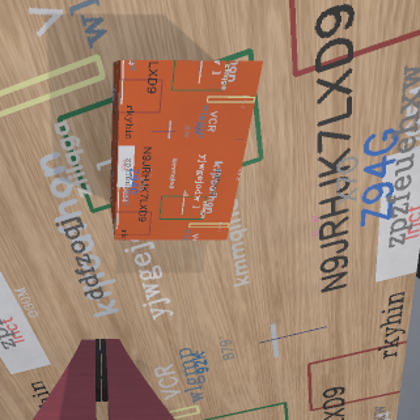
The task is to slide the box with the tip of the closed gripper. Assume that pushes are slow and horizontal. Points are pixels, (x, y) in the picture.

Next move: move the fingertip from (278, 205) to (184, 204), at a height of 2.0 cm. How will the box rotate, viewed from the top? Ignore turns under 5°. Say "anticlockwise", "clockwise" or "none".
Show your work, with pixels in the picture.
In the picture, it goes mostly left.
The center of mass is at (168, 148). Projected to the push's height, it's at (164, 144).
The push's line passes below the center of mass.
Pushing left, below the center of mass, turns it clockwise.
Answer: clockwise
